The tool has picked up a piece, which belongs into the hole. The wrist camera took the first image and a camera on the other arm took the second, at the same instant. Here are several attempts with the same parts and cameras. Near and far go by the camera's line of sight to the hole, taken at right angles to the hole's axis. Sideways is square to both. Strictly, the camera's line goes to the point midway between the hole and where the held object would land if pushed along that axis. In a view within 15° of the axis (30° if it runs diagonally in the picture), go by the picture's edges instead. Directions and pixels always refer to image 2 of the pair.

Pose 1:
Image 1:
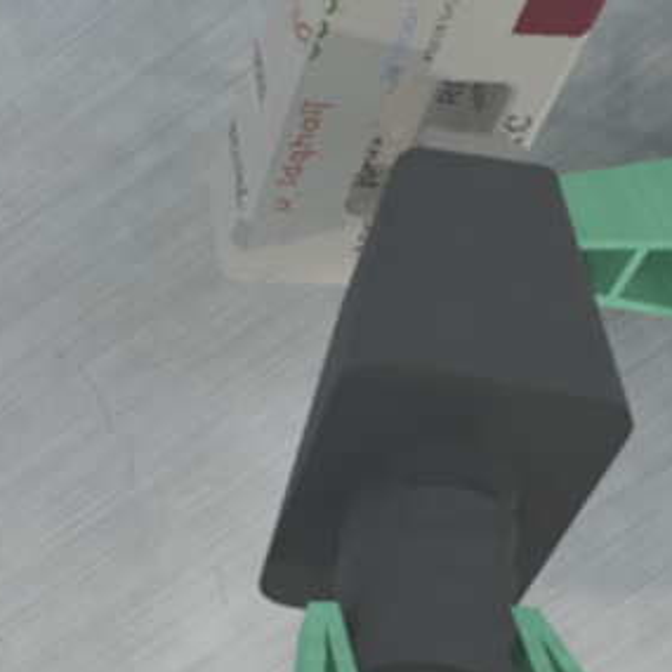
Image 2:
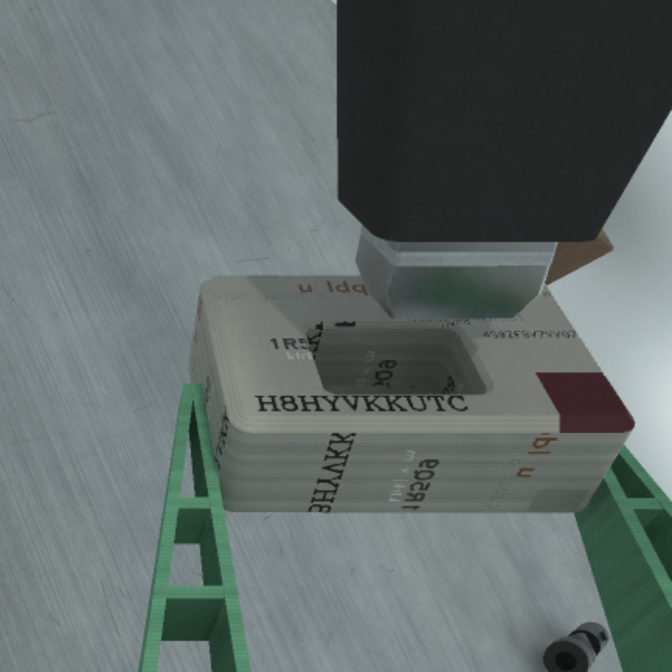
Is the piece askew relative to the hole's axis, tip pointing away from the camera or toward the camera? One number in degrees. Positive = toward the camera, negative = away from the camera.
11.4
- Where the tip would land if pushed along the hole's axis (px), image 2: (417, 357)
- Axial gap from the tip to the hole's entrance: 8.6 mm

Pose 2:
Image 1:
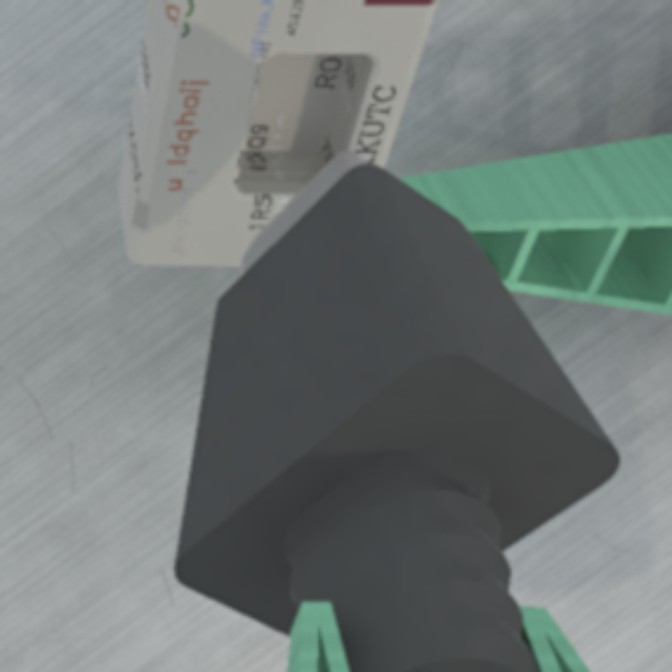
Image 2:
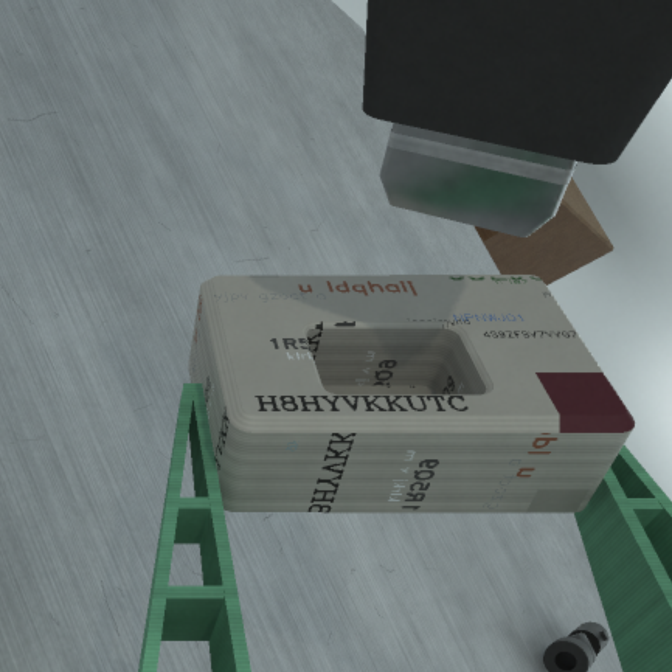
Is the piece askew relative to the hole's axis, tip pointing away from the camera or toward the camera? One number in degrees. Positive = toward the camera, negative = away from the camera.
2.1
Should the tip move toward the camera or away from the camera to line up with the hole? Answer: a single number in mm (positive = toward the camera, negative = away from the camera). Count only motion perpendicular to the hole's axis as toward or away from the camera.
2.1
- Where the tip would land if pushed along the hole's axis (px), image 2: (412, 351)
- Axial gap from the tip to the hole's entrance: 21.5 mm

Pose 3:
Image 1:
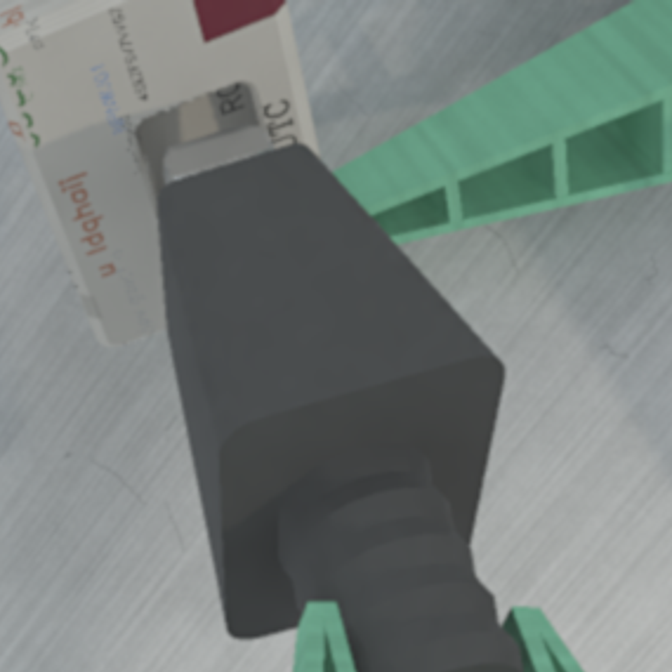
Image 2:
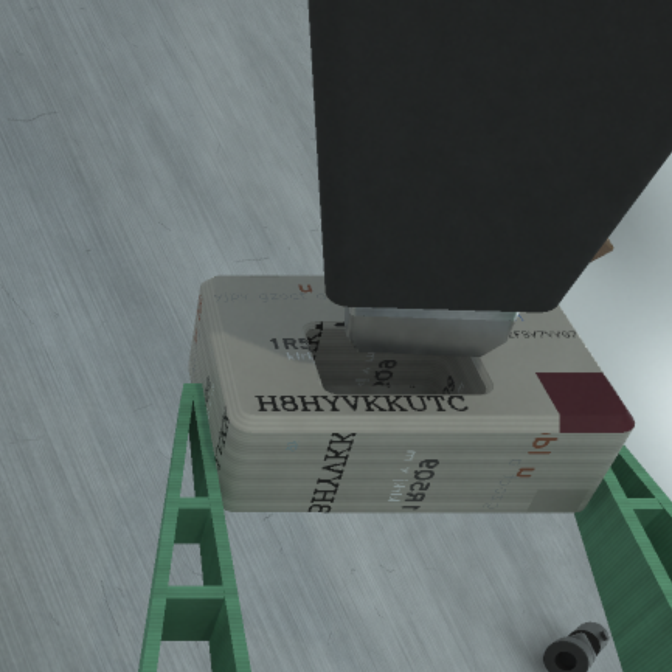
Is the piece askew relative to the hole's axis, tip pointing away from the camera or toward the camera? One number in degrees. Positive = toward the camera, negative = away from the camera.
-7.9
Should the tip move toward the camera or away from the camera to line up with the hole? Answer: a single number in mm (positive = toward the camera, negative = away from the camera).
1.2
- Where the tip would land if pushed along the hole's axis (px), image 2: (406, 354)
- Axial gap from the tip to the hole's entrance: 4.3 mm

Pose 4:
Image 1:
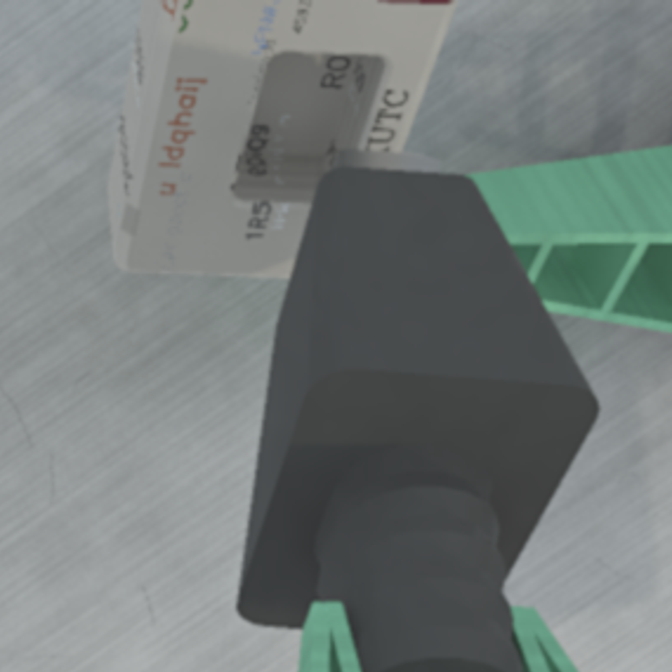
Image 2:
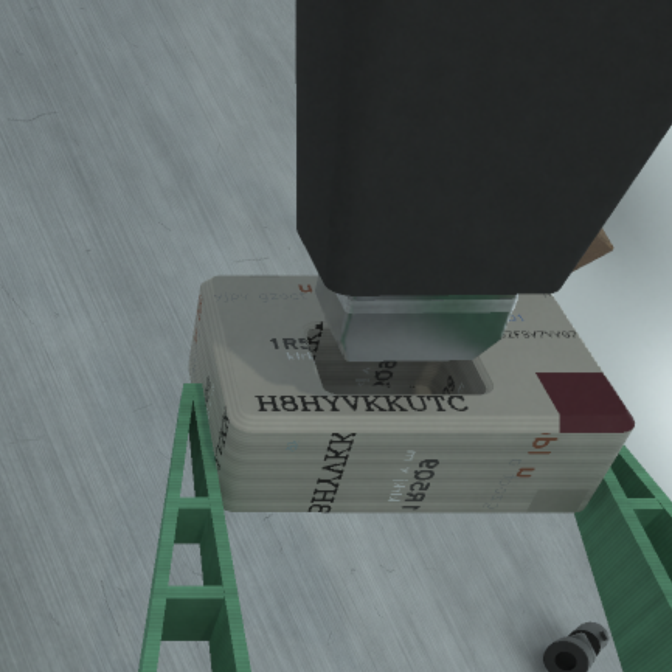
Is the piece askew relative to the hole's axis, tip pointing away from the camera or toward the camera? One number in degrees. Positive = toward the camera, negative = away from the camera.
4.5
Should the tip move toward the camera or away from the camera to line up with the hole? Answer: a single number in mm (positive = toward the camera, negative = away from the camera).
-7.7
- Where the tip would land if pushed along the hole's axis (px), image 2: (379, 391)
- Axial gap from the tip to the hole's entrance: 8.3 mm

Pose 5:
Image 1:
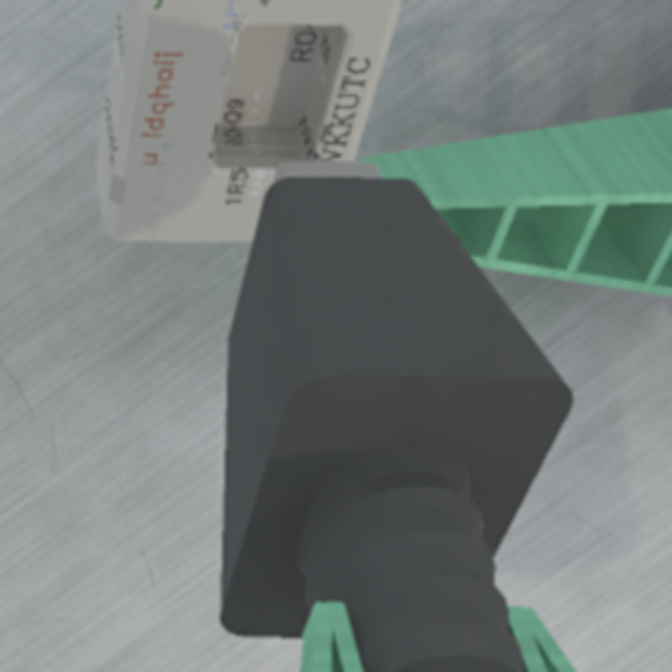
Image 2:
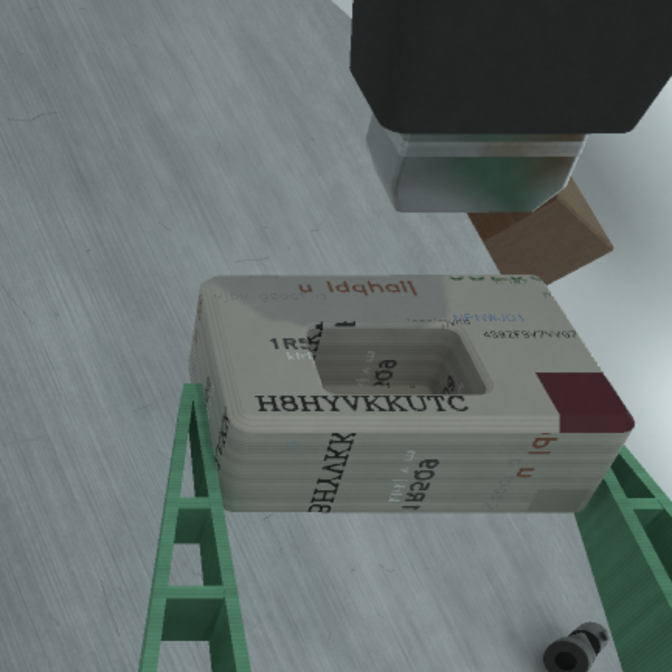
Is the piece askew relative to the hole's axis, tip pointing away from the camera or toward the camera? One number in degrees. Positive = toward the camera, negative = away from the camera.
0.0
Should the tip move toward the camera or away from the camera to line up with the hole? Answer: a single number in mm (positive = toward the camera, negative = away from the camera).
0.0
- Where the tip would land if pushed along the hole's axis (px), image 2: (394, 356)
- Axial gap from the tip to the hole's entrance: 23.9 mm
